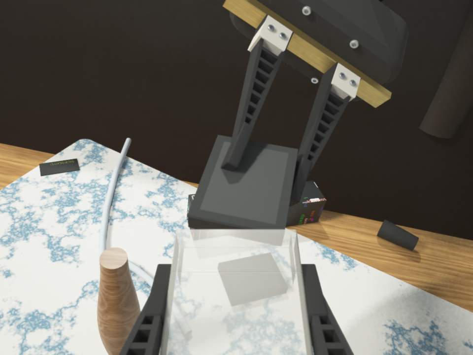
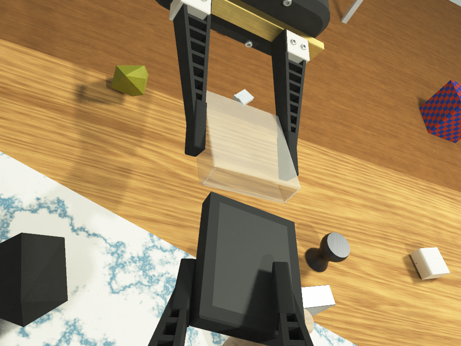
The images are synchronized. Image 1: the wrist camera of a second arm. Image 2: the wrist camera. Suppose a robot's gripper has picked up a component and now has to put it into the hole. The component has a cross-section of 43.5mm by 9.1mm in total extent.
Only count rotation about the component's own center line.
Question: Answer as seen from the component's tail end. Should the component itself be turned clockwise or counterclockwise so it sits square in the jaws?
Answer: counterclockwise
